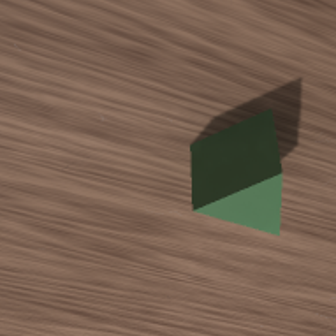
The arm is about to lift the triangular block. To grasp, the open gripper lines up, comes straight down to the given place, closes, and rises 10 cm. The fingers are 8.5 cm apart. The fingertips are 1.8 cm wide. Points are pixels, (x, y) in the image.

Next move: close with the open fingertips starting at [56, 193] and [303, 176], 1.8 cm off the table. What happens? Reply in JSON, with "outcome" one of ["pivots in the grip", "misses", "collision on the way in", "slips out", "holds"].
{"outcome": "holds"}
